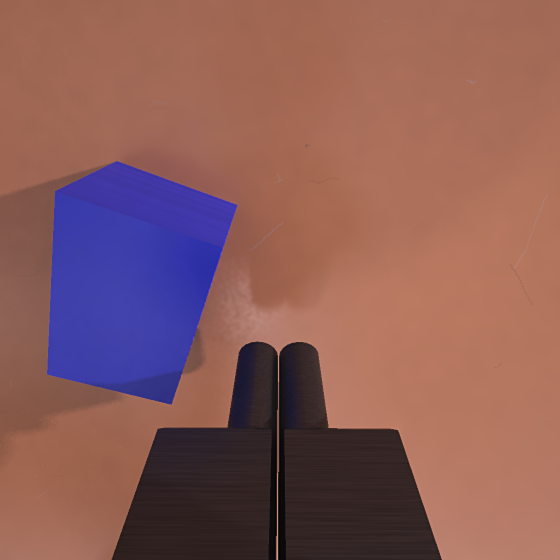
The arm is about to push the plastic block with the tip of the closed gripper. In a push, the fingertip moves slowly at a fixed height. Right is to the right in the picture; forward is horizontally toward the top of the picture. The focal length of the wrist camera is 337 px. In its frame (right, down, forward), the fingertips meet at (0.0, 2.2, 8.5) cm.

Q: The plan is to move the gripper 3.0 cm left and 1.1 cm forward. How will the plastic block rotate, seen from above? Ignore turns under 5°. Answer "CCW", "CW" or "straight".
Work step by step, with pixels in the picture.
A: The push goes from (278, 368) to (150, 333).
In the picture, it goes mostly left.
The center of mass is at (145, 287). Projected to the push's height, it's at (135, 301).
The push's line passes below the center of mass.
Pushing left, below the center of mass, turns it clockwise.
Answer: CW

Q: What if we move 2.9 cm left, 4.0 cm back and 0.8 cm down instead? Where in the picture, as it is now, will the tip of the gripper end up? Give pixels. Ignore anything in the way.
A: (192, 437)
